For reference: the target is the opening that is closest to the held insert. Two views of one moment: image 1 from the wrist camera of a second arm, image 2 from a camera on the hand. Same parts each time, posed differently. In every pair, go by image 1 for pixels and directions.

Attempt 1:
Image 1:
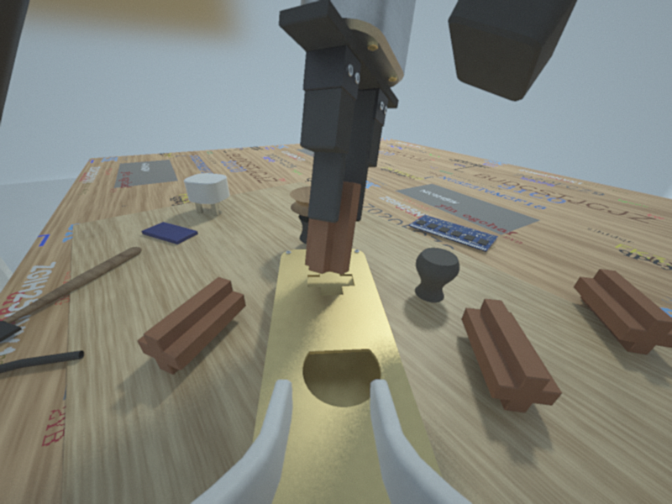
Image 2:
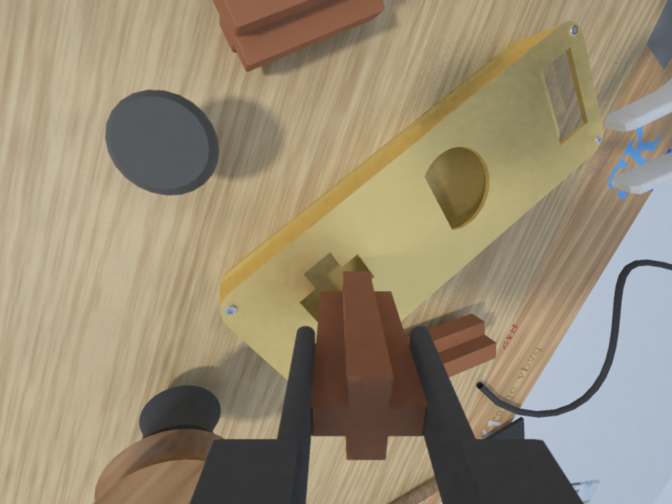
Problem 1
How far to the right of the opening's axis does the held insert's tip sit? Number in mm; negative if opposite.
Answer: -3.0
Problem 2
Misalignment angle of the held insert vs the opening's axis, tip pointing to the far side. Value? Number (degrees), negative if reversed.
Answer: -19
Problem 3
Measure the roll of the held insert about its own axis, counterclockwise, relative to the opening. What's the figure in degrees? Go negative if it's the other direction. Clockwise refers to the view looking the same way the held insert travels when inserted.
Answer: -35
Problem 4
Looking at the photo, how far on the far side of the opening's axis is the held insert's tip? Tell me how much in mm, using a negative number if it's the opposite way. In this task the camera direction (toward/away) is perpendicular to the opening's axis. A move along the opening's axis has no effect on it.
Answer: -2.2
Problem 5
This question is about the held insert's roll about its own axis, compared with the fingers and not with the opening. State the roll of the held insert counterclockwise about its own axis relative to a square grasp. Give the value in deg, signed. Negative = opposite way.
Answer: 0
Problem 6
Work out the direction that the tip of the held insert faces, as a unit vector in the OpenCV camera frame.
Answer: [-0.12, 0.97, 0.22]

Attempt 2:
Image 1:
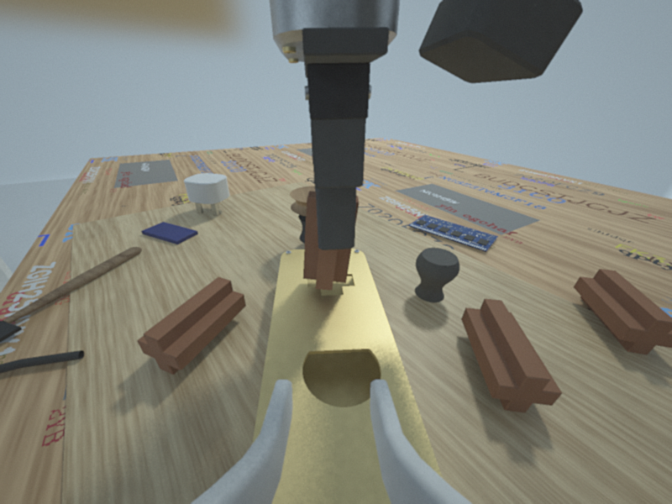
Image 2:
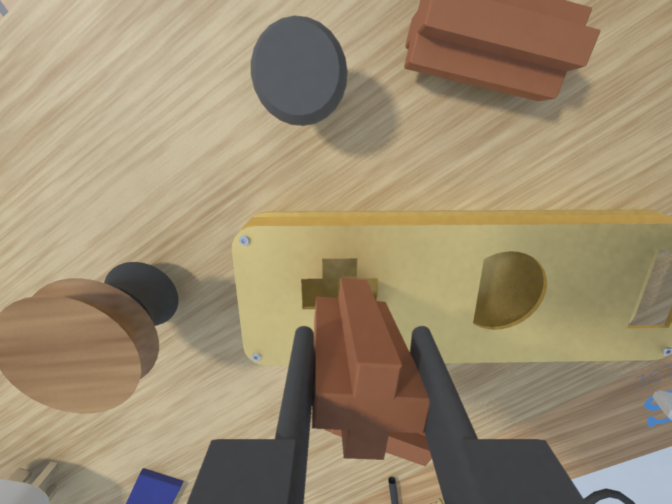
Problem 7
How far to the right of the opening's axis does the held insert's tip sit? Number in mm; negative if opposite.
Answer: -3.9
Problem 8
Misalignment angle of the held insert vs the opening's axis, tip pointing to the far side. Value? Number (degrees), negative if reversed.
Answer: 2
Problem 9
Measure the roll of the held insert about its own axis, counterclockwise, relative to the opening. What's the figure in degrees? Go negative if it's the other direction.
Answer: -6
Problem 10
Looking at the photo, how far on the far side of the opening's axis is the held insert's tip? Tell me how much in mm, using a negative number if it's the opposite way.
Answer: -4.1
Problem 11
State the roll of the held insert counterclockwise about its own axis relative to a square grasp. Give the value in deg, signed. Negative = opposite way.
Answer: -6
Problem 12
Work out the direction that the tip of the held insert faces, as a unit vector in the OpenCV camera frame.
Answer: [-0.10, 0.83, 0.55]

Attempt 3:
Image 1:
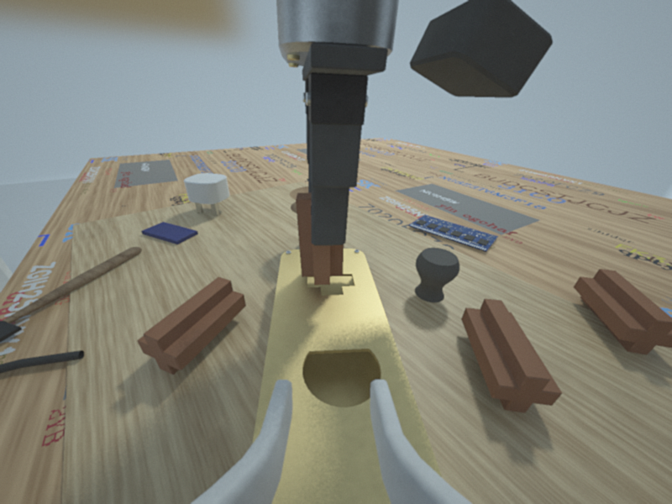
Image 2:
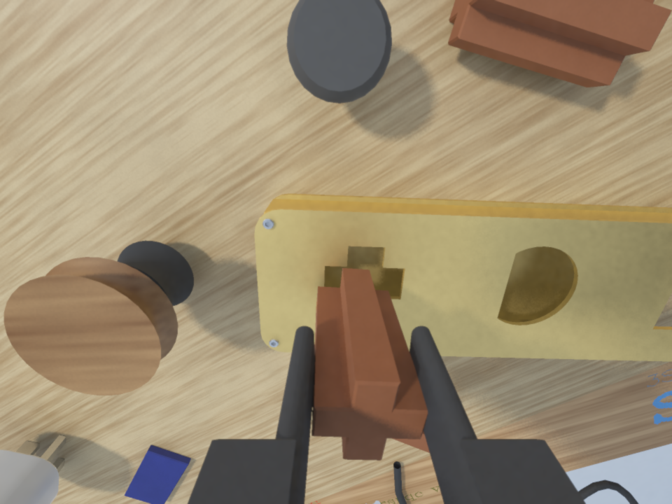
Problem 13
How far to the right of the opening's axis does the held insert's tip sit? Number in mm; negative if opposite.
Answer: -5.8
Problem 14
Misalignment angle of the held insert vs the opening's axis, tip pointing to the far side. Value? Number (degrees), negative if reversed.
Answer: 2
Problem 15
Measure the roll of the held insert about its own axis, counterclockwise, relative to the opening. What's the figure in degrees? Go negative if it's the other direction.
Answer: -3
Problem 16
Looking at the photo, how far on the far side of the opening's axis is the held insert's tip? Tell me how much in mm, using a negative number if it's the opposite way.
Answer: 4.2
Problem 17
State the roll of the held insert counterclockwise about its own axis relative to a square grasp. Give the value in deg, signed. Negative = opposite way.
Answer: -5
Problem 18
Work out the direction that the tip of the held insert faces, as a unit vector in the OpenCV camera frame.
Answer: [0.00, 0.83, 0.55]

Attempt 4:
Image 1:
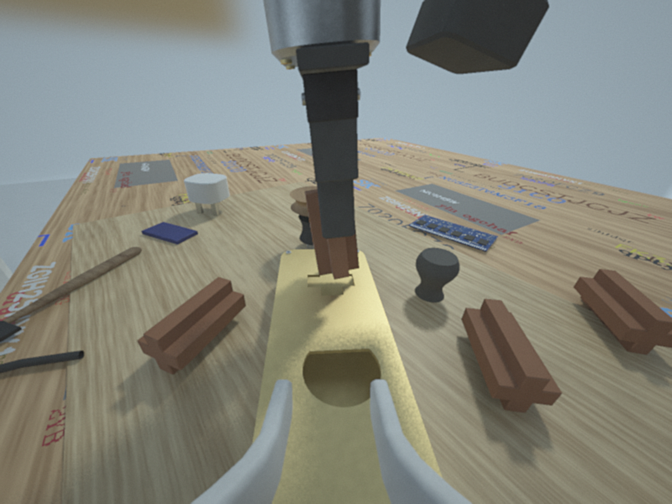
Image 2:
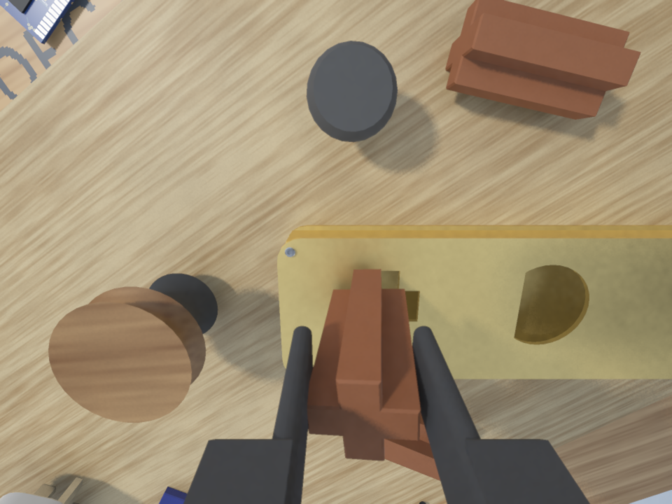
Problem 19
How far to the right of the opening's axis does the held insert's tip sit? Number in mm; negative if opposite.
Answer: 4.9
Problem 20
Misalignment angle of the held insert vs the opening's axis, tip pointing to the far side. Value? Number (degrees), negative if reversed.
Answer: -6
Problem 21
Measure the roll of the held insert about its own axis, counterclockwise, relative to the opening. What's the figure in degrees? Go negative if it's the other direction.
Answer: 5
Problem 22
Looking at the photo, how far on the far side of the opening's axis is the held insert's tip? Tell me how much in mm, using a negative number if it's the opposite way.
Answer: 6.2
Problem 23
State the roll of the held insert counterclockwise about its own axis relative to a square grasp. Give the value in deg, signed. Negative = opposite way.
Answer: 5
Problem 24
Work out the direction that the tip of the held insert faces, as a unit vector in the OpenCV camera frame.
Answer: [0.13, 0.90, 0.43]

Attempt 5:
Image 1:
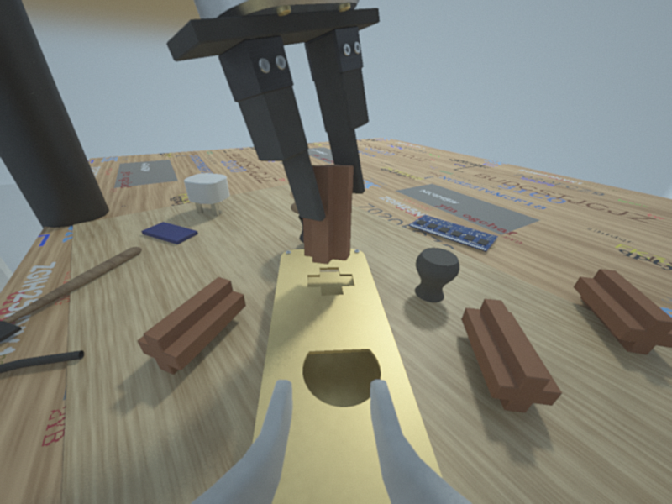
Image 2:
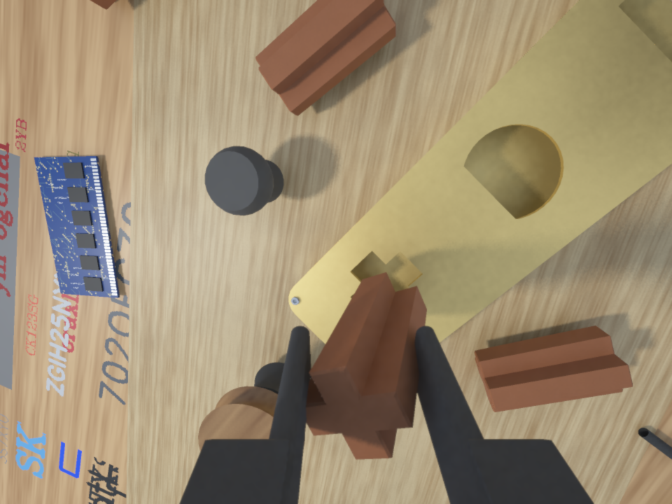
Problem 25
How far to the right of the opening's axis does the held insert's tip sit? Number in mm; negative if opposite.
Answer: -2.6
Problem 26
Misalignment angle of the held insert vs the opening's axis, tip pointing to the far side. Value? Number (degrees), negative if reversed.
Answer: -11
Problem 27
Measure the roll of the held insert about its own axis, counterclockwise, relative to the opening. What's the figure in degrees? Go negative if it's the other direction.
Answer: -22
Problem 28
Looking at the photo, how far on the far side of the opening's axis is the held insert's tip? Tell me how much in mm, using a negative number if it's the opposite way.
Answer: -0.3
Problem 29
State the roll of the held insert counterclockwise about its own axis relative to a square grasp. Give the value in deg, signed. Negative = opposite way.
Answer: 26
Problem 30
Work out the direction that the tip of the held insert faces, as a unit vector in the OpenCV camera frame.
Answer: [0.00, 0.93, 0.36]

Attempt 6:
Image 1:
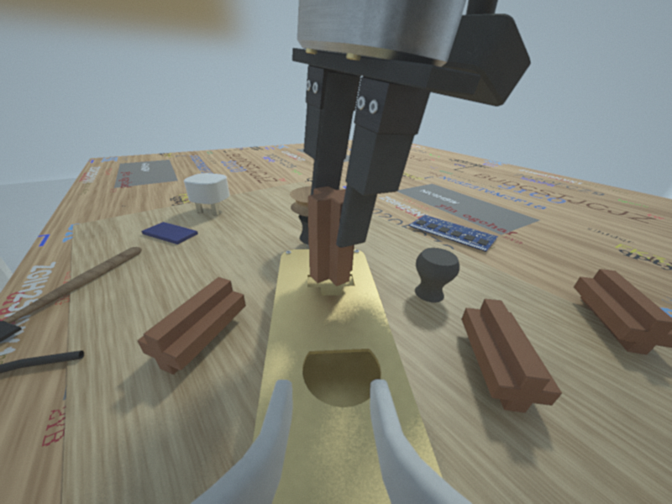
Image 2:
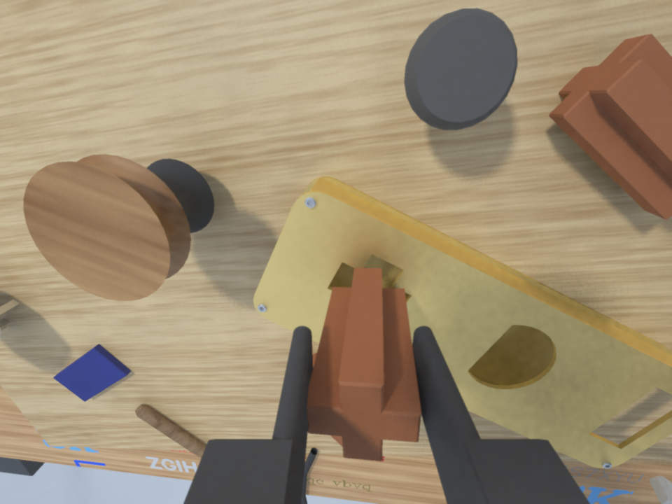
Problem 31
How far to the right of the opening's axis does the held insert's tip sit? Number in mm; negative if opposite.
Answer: 0.3
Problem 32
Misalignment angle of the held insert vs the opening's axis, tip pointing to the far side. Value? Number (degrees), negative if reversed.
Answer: 0
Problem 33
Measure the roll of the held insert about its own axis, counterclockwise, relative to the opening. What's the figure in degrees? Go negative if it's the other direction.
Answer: 28
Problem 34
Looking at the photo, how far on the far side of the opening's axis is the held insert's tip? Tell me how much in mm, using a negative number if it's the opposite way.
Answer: 0.4
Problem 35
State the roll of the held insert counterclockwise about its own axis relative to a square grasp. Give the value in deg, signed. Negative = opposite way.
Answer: 3
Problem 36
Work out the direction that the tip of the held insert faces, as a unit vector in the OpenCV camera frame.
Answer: [-0.02, 0.85, 0.53]
